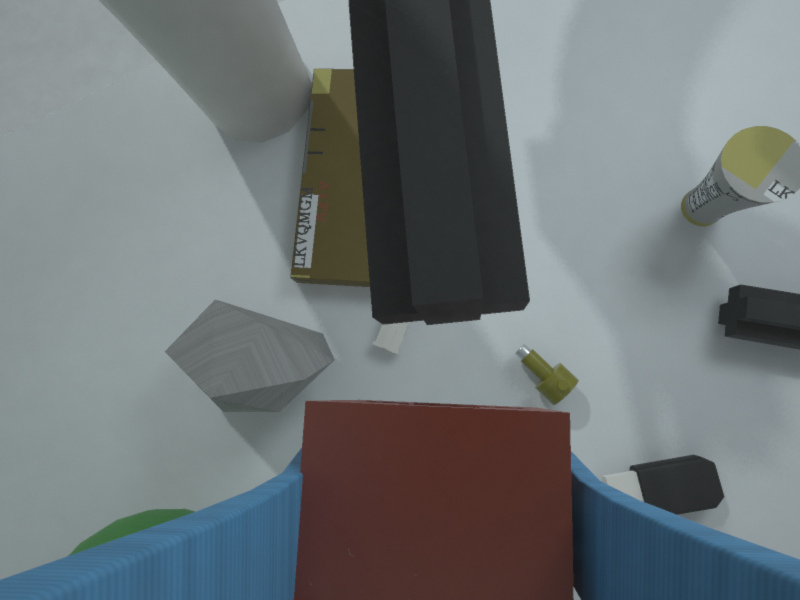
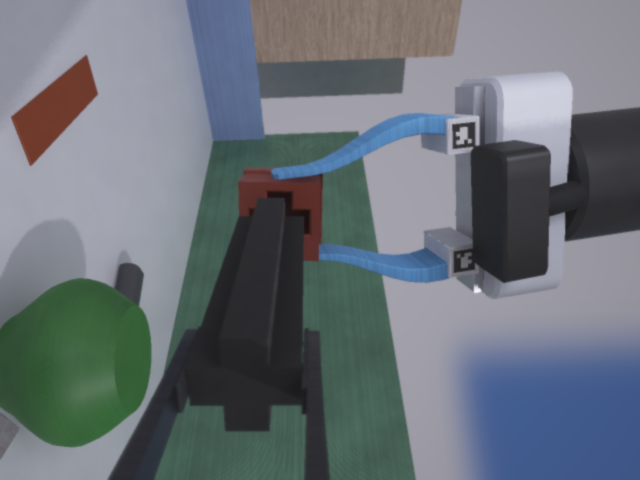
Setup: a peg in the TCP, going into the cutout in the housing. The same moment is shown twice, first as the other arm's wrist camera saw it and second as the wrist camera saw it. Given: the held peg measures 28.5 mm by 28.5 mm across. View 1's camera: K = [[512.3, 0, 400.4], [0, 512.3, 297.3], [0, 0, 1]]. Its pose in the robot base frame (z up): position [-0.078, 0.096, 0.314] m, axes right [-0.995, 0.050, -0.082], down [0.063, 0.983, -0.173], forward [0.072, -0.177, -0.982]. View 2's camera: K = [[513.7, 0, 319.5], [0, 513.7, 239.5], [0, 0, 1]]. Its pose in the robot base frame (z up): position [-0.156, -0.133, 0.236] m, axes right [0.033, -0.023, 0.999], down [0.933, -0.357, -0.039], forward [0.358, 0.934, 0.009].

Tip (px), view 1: (451, 313)
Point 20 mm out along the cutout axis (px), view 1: (443, 296)

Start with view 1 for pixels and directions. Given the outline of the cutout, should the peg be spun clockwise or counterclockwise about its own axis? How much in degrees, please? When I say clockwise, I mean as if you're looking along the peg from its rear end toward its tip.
0 deg
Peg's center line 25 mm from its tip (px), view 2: (267, 251)

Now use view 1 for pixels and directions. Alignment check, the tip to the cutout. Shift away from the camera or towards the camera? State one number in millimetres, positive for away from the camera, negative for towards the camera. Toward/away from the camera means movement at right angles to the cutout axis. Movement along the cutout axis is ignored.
-2.1

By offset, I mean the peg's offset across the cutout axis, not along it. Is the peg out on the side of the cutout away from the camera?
Yes
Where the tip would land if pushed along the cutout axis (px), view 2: (274, 219)
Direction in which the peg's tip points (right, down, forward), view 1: [0.08, 0.98, -0.18]
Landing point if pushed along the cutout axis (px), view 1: (448, 404)
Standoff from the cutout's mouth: 17.1 mm

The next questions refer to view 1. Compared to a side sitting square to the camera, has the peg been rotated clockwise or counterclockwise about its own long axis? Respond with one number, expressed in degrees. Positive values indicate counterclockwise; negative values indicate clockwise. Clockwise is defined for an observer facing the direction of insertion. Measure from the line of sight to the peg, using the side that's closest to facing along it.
-1

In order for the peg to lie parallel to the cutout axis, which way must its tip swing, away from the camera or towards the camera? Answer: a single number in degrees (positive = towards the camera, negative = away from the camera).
1

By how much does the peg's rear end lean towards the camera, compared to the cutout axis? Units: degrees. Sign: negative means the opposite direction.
1
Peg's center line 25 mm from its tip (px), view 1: (438, 190)
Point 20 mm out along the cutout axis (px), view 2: (276, 233)
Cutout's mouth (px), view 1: (440, 404)
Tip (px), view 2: (271, 228)
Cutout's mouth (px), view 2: (279, 222)
